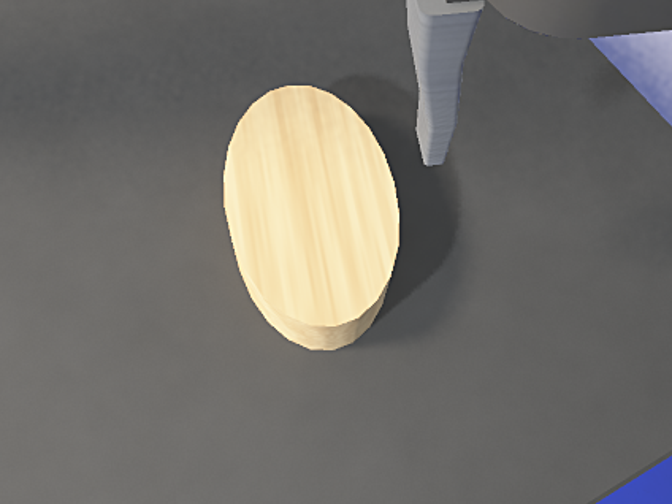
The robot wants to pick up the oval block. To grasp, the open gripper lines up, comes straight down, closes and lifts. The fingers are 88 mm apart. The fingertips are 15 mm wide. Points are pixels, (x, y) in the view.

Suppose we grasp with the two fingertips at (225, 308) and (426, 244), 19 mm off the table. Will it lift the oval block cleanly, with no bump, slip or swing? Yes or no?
Yes
